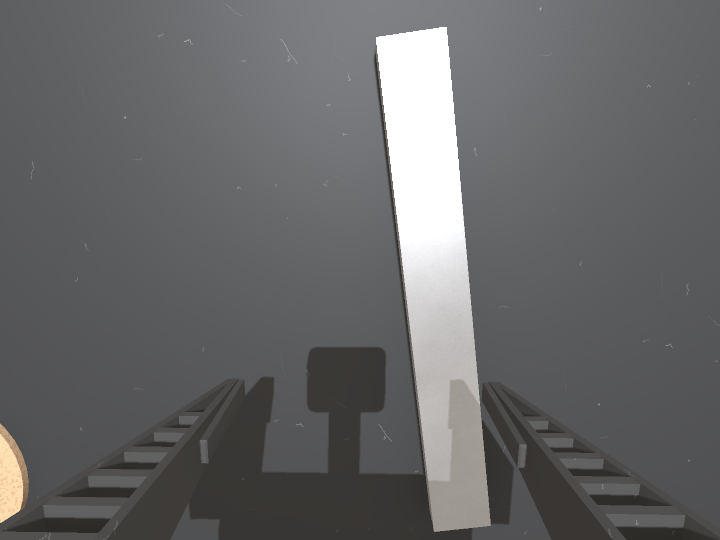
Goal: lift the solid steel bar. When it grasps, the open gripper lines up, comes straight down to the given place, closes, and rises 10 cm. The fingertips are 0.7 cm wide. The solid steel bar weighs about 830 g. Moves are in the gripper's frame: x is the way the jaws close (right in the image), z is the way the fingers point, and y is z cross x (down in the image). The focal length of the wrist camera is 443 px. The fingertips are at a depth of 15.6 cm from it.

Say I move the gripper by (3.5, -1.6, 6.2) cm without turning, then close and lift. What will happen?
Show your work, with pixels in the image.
Open fingertips: (351, 298) and (524, 300)
Their height above the table: 0.7 cm
Way in: clear.
The fingers overlap it by 0.9 cm from their tips.
Width at the pads: 2.9 cm
Once gripped, the pads press on it about 10° from head-on.
Weight: about 830 g
Center of mass: (436, 303), 0.2 cm horizontally from the middle of where it's gripped
The pads can hold that.
Answer: It's held firmly, and lifts cleanly.

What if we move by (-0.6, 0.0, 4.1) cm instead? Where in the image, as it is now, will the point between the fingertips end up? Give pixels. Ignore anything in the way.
(349, 346)

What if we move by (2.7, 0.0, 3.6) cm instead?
(426, 352)

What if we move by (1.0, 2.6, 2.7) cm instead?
(387, 418)

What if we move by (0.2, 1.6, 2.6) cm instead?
(368, 396)

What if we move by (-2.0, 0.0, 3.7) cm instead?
(316, 349)

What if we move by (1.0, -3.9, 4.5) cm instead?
(387, 259)
